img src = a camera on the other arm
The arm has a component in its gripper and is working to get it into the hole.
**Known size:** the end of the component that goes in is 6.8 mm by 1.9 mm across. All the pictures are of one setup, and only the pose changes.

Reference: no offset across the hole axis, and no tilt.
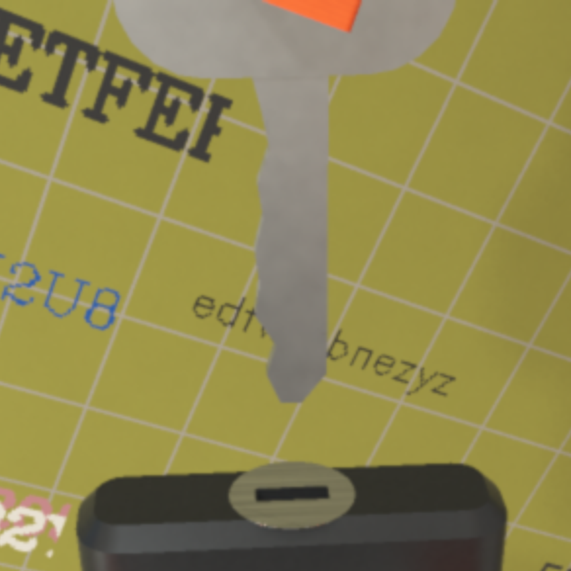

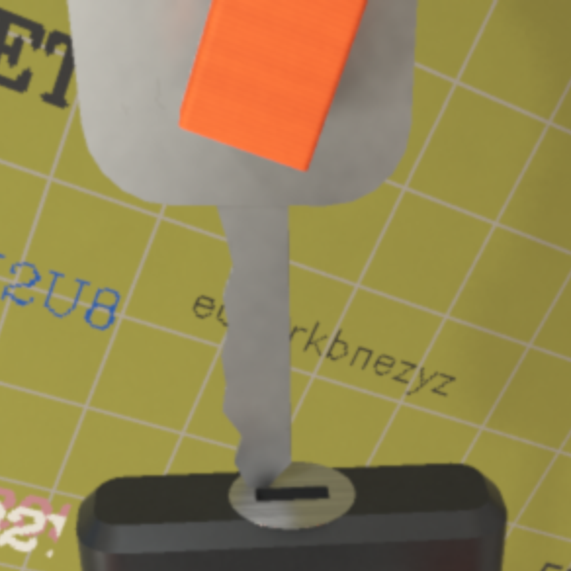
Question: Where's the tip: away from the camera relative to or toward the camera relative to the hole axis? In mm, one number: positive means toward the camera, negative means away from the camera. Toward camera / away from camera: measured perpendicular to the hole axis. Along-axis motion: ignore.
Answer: -2.1
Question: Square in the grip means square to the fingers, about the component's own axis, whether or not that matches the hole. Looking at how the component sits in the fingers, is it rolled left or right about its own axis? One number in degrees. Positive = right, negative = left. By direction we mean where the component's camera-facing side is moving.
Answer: -5
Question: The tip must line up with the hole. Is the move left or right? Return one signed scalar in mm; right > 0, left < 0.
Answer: 3.4
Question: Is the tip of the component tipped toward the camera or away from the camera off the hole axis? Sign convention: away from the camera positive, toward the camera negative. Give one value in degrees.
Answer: 3
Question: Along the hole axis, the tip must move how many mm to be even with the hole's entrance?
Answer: 0.2 mm

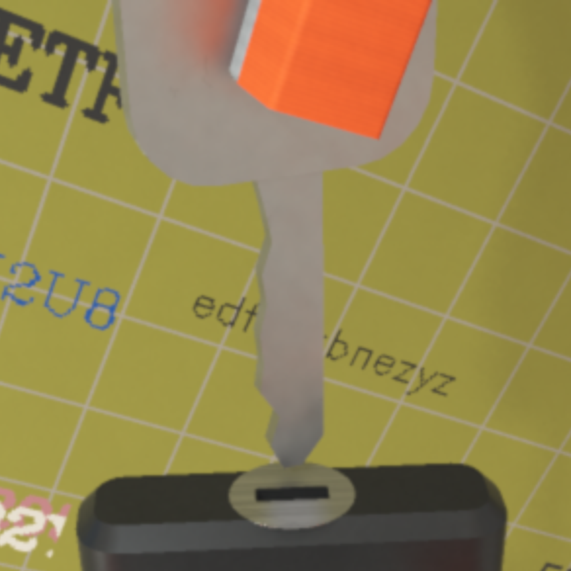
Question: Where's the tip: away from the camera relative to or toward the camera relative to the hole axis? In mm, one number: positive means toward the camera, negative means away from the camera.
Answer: -3.8
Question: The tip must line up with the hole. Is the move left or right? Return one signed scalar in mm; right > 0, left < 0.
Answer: 0.2
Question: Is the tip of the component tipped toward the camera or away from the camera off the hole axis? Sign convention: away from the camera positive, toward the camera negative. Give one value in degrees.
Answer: 0
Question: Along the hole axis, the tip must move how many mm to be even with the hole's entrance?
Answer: 1.5 mm

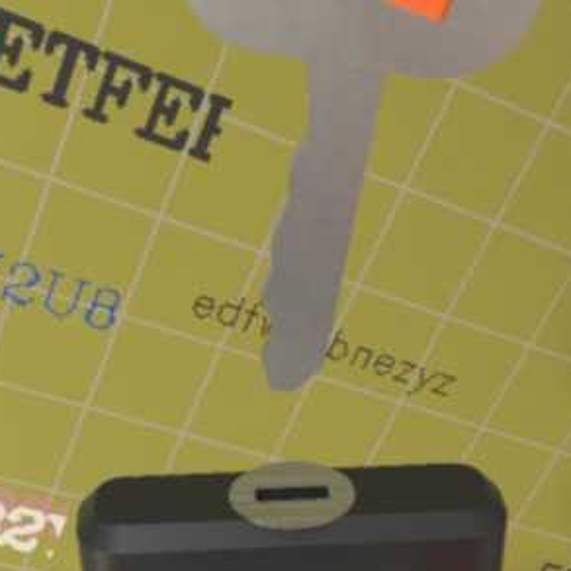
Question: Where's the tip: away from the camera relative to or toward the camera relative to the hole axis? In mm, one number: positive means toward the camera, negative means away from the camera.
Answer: 3.6
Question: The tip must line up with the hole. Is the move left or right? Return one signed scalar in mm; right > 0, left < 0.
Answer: 0.9
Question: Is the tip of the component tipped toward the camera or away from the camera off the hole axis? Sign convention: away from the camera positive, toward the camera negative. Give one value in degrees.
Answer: 6
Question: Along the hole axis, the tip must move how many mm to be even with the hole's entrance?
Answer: 14.1 mm

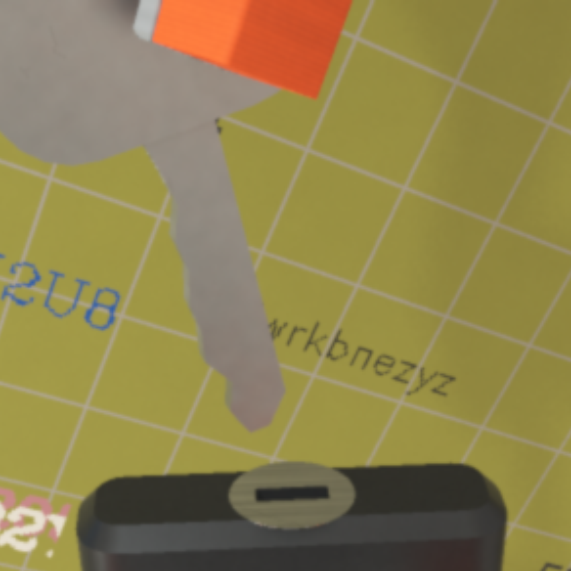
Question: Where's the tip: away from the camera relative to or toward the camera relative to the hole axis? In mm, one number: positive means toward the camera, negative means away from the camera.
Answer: 0.4
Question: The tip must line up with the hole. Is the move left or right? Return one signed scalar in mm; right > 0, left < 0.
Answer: 3.3
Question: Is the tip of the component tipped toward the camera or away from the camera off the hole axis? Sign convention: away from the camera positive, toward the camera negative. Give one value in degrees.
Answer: 6
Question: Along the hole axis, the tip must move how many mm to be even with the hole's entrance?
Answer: 8.3 mm

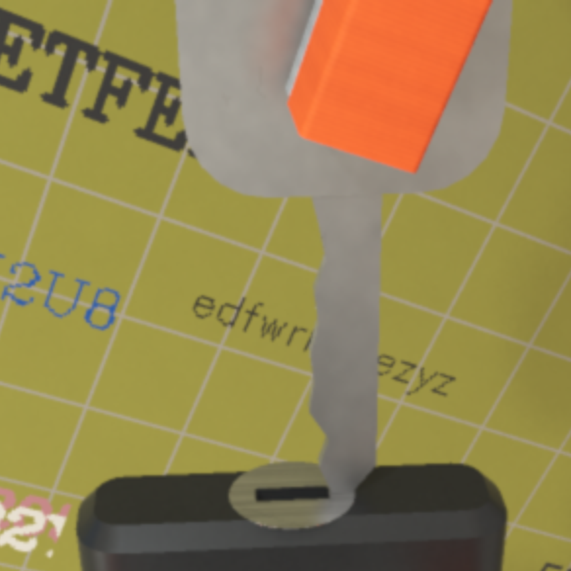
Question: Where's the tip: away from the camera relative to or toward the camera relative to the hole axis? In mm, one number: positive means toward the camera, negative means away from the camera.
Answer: -0.8
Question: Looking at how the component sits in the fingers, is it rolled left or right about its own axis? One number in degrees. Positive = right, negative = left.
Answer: -4
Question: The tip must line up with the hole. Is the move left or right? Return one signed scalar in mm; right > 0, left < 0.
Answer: -5.0
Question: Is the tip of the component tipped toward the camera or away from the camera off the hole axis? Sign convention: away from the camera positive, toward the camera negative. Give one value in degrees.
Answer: -3
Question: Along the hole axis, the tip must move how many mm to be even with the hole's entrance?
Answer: 0.2 mm

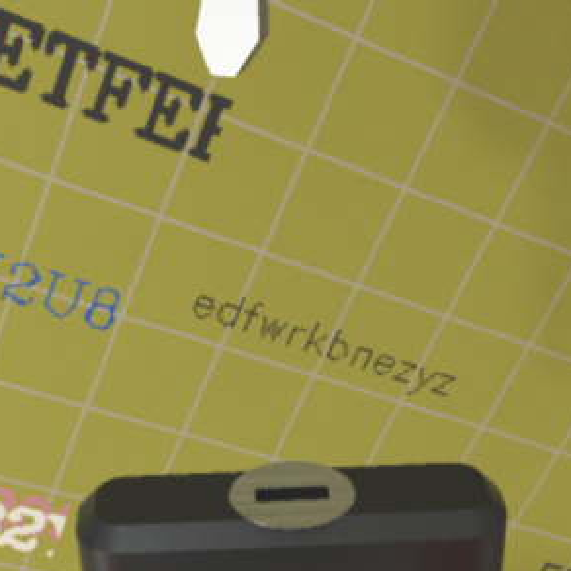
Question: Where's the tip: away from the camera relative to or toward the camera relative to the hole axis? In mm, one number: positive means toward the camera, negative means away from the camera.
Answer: 0.2
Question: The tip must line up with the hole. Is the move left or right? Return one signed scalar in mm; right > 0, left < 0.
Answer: 4.8
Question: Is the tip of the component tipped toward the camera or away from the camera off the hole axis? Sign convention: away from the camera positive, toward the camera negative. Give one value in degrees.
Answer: -2
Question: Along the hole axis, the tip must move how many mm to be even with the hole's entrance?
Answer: 41.1 mm

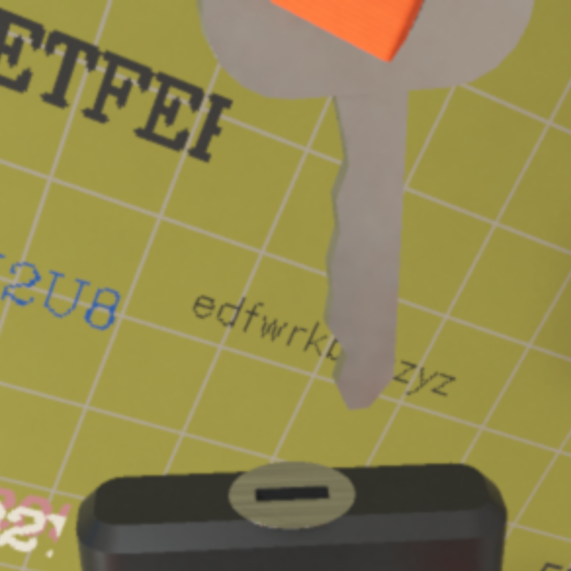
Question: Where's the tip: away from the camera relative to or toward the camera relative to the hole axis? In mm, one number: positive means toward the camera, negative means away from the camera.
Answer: -1.5
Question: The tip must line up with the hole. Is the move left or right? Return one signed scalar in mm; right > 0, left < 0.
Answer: -6.4
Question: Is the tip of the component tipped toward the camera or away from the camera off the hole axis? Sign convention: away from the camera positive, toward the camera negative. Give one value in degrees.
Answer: 2
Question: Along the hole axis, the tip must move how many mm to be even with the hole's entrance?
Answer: 9.5 mm
